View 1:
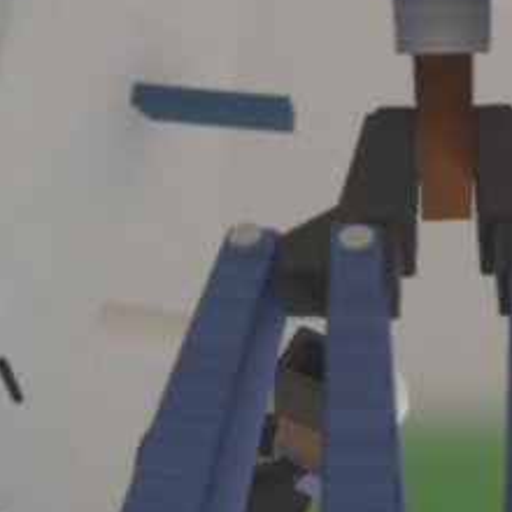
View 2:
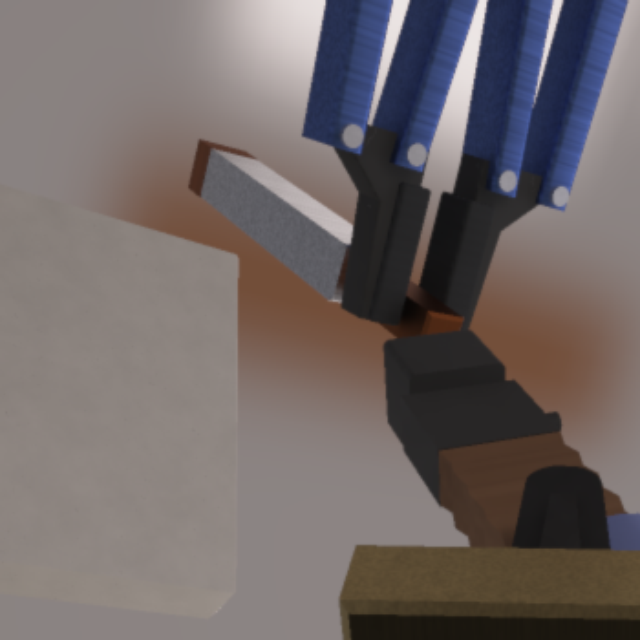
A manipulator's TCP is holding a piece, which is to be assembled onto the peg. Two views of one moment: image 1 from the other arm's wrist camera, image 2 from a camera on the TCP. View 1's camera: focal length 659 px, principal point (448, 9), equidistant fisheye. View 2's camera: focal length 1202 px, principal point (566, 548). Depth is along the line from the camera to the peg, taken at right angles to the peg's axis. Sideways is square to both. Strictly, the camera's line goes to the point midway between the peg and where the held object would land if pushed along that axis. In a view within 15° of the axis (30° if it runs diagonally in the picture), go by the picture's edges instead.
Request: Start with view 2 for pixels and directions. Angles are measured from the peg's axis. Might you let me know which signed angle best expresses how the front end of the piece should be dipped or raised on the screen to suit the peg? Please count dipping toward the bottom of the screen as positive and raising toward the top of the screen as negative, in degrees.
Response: +6°
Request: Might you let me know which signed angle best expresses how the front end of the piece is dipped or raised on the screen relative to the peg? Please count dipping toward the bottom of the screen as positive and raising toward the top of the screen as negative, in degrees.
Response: -6°
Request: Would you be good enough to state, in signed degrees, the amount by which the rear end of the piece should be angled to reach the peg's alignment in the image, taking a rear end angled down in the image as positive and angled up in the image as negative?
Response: -6°
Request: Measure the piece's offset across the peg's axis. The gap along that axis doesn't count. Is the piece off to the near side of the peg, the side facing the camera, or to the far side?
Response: near
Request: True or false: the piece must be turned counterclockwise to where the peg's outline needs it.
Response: False
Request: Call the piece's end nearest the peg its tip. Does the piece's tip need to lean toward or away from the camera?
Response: It needs to lean toward the camera.
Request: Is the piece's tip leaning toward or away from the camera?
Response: It's leaning away from the camera.
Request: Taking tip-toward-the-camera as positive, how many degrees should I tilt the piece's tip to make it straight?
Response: 9 degrees
